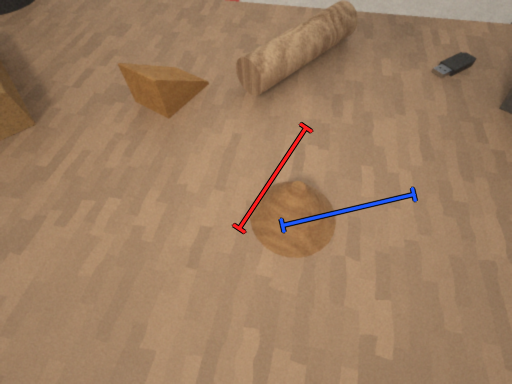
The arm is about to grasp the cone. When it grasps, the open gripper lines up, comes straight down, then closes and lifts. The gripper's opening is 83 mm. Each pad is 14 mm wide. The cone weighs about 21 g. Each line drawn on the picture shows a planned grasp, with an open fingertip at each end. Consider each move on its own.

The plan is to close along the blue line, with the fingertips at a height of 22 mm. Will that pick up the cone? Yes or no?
No

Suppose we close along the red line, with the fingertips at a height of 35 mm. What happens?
The fingers miss it, and close on air.
